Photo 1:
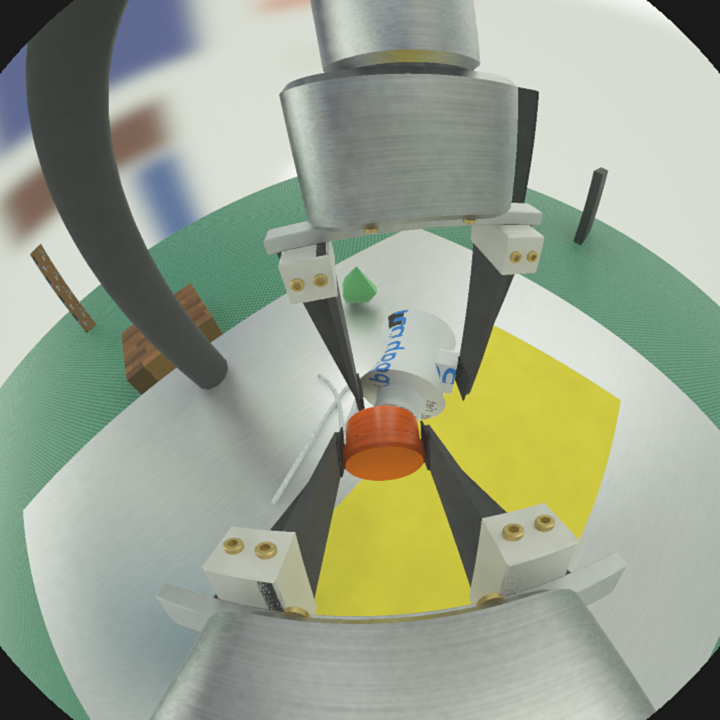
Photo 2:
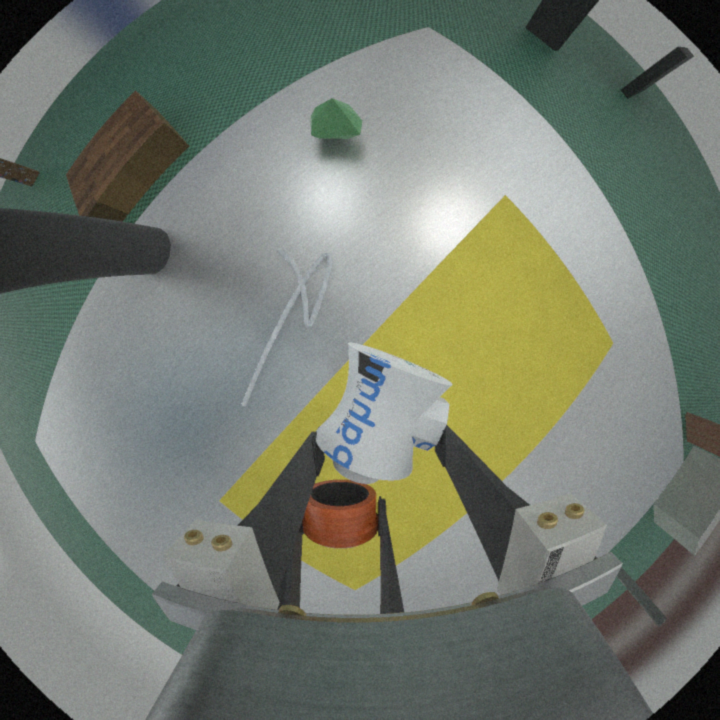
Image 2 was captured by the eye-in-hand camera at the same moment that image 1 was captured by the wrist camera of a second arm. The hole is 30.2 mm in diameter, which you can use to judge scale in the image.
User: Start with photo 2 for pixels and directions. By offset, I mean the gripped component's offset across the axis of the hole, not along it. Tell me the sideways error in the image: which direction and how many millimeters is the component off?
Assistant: Right, 9.0 mm
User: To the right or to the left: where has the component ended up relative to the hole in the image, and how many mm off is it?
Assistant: To the right, 9.0 mm
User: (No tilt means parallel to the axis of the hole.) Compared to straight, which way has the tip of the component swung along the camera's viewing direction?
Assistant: Away from the camera
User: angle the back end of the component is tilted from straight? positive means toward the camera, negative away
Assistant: +10°
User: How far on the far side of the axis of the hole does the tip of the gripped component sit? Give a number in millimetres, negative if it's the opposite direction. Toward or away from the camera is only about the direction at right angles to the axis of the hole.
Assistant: +6.2
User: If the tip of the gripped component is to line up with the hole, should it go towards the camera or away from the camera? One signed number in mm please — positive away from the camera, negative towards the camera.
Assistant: -6.2
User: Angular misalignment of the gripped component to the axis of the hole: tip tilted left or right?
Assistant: left
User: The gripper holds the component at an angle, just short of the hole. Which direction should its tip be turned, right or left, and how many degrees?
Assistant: Right, 20 degrees
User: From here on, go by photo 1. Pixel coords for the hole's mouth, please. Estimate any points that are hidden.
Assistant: [381, 427]
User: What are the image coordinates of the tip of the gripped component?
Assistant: [395, 415]
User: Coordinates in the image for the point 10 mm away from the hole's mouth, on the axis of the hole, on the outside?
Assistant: [380, 412]
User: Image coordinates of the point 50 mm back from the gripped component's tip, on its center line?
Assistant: [413, 353]
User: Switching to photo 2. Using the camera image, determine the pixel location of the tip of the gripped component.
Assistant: [356, 469]
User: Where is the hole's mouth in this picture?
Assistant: [339, 493]
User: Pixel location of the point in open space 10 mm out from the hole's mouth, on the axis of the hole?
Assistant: [339, 476]
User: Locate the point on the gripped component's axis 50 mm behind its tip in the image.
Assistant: [390, 387]
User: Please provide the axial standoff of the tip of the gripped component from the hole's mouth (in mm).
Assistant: 11.8 mm
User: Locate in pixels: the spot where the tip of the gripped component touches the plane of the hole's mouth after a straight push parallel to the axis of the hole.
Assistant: [356, 488]
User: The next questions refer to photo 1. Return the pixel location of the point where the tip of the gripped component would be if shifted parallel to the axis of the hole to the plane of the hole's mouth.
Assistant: [397, 432]
